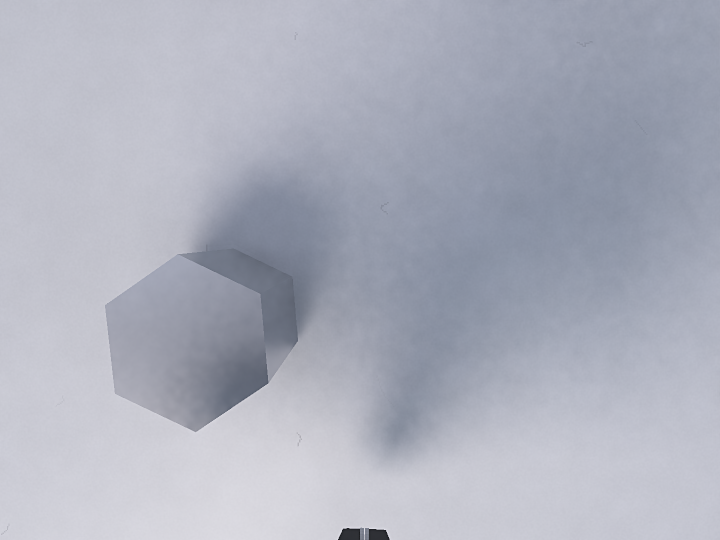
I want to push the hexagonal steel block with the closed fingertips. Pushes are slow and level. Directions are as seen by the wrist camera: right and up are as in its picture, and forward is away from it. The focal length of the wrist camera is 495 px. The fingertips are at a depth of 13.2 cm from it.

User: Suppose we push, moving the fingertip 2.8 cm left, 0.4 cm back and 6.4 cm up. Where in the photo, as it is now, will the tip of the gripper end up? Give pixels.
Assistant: (256, 294)

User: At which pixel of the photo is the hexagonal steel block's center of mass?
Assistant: (217, 326)

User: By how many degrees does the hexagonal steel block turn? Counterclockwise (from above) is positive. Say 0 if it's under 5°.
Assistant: 51
